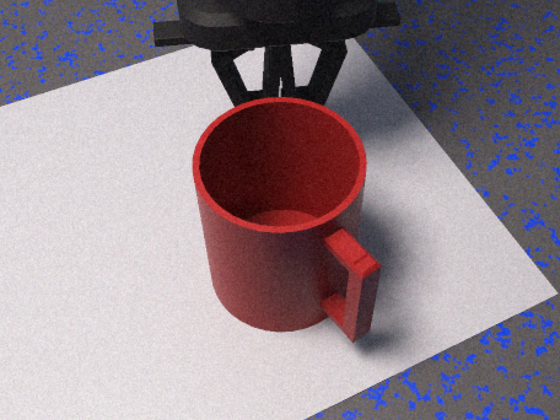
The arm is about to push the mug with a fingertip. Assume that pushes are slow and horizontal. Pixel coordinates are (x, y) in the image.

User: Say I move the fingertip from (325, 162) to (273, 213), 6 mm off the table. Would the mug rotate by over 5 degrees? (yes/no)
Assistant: yes
